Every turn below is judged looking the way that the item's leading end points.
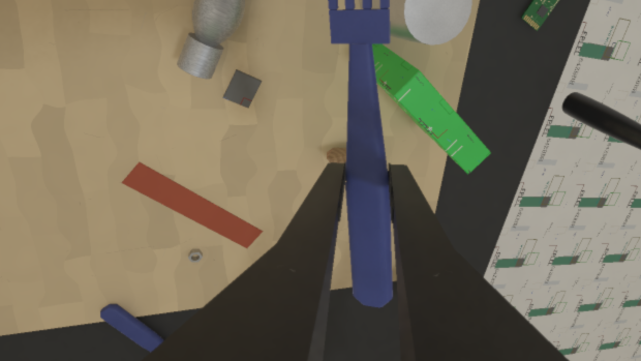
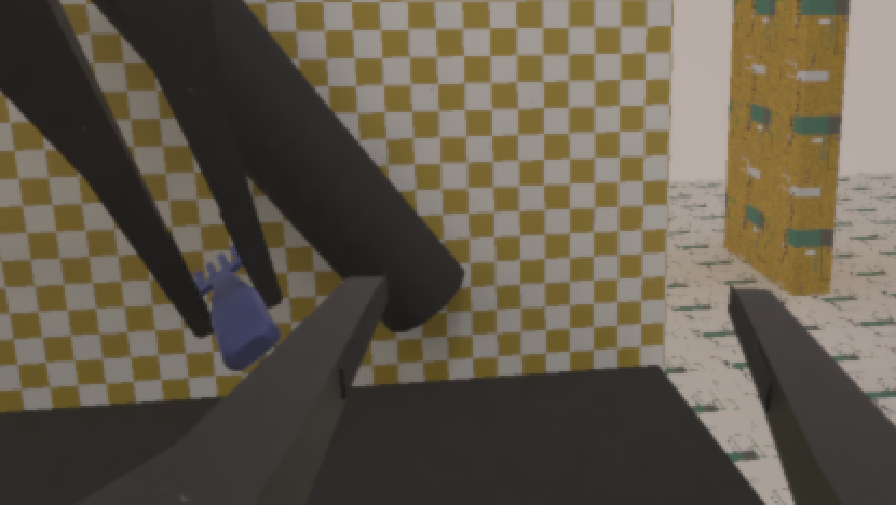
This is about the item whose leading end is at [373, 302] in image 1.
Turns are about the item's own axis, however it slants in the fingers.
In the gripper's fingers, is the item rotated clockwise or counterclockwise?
Clockwise

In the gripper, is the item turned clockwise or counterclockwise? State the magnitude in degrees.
14° clockwise
